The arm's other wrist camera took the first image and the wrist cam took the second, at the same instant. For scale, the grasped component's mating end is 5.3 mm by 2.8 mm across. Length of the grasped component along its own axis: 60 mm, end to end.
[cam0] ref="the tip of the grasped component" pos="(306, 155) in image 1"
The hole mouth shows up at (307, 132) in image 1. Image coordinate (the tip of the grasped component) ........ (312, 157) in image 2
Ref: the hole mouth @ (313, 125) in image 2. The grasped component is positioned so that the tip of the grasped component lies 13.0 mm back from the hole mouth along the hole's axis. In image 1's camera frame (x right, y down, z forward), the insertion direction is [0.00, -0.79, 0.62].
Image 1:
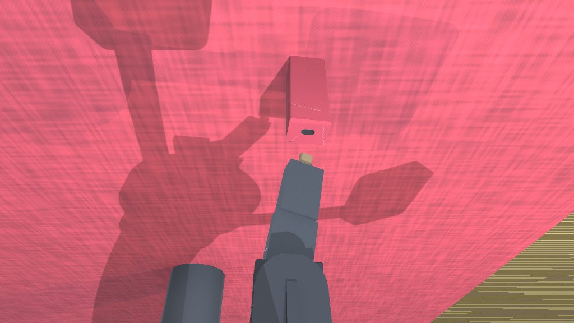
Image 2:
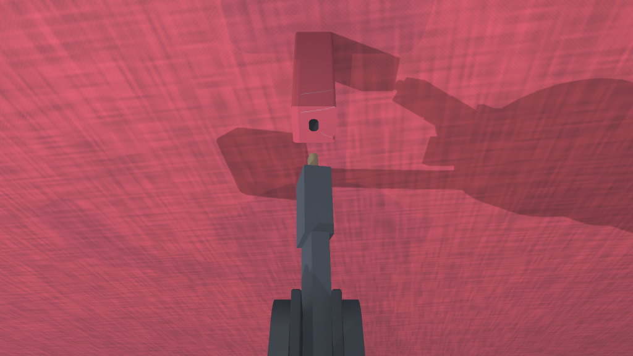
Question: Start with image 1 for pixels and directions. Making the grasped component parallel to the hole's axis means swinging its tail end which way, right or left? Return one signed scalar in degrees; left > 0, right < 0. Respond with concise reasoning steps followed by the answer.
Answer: Tip at (306, 155)
30 mm back along its center line: (294, 223)
If it were straight, that would be at (309, 224)
The difference has a component of 14.8 px left
At about 2.94 px/mm, that's 14.8 / 2.94 = 5.0 mm
Its tail end leans asin(5.0 / 30) = 10° that way, so its tip points right
Final answer: -10
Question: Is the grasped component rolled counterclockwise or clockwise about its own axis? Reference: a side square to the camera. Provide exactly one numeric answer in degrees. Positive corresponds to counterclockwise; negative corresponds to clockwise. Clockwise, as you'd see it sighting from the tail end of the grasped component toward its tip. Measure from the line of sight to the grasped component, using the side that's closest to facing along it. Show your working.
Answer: Across its tip, its midline runs from (300, 153) to (312, 158)
Square to the camera, that would run from (299, 154) to (312, 156)
So it's rolled about 15° clockwise
Final answer: -15
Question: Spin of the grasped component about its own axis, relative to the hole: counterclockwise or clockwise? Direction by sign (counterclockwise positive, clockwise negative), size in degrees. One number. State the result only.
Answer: -12
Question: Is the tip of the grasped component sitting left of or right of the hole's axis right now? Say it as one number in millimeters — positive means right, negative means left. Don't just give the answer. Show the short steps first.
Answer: Tip at (306, 155), hole at (307, 132)
Gap along the axis ≈ 13.0 mm
Pushed straight in, it lands at (305, 131)
Its miss has a component of 2.8 px left
Scale that way ≈ 2.4 px/mm
Offset = 2.8 / 2.4 = 1.2 mm
Final answer: -1.2
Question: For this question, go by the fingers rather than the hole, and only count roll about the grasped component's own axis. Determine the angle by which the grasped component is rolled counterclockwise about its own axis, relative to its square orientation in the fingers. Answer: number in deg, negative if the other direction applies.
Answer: -12
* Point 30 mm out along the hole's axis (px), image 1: (311, 192)
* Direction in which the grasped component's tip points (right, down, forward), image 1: [0.17, -0.78, 0.61]
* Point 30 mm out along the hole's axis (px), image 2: (313, 198)
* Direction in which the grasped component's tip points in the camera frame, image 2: [-0.02, -0.88, 0.48]
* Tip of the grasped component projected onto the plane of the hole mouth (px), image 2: (312, 127)
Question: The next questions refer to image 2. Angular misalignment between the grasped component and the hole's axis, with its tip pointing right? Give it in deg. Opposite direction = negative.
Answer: -1
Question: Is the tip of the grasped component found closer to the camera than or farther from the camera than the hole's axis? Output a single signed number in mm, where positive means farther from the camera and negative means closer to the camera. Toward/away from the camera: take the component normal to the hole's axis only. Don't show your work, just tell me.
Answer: 1.2
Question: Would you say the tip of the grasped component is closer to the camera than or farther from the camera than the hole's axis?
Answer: Farther
